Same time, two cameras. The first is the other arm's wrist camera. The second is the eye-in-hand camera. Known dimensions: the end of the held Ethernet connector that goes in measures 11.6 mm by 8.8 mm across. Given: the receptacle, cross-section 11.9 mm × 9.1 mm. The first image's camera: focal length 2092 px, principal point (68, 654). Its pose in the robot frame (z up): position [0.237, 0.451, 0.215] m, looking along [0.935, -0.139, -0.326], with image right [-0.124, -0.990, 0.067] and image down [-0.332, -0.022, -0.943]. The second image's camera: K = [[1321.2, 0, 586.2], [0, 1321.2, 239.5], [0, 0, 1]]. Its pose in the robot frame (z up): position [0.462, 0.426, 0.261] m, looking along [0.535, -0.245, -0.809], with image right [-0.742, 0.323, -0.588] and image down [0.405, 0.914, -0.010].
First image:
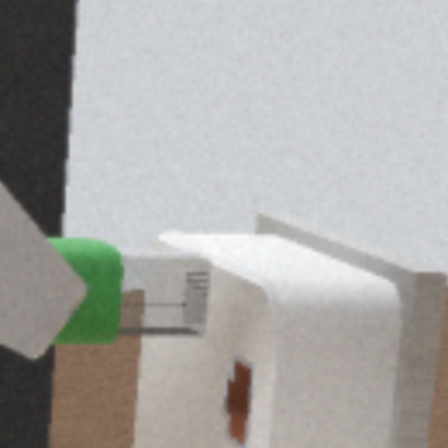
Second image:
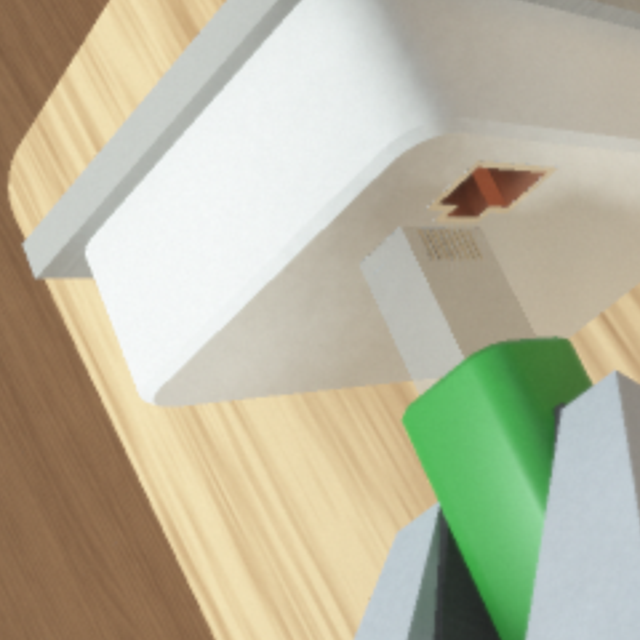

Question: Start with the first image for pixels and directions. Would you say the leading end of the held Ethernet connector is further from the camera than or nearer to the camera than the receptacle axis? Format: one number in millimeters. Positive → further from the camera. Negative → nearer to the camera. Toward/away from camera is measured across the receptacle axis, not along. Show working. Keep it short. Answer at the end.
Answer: The first image: tip at (202, 293), receptacle at (240, 403)
The second image: tip at (420, 244), receptacle at (493, 187)
Let g be the gap along the axis, d the offset away from the first image's camera, and s the offset downward in the first image
s ≈ -16.4 mm
In the first image it looks 5.8 mm out along the axis: 0.93 g + 0.38 d + 0.01 s = 5.8
In the second image it looks -8.9 mm across the axis (right is positive): -0.71 d + 0.71 s = -8.9
Solving: g = 8.0 mm, d = -3.9 mm
Answer: -3.9
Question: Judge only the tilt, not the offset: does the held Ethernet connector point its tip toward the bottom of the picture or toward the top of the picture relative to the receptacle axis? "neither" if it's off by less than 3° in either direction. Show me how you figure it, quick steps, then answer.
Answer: Tip at (202, 293)
10 mm back along its center line: (138, 292)
If it were straight, that would be at (138, 292)
The difference has a component of 0.0 px toward the top of the picture
At about 6.86 px/mm, that's 0.0 / 6.86 = 0.0 mm
Its rear end leans asin(0.0 / 10) = 0° that way
Answer: neither
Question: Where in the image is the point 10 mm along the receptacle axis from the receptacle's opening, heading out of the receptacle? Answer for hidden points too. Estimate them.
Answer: (179, 403)
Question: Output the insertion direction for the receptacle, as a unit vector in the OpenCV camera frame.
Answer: [0.95, -0.04, 0.30]
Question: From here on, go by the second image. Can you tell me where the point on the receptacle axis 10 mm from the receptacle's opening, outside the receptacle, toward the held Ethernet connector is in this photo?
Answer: (532, 263)
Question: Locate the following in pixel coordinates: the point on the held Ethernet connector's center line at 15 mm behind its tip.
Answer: (484, 376)
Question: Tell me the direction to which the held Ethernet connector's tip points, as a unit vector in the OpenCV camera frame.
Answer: [-0.45, -0.83, 0.33]
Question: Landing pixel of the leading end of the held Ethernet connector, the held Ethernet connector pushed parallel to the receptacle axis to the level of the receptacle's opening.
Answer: (388, 178)
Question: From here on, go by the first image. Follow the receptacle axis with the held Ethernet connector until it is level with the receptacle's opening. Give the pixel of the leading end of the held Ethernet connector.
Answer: (251, 294)
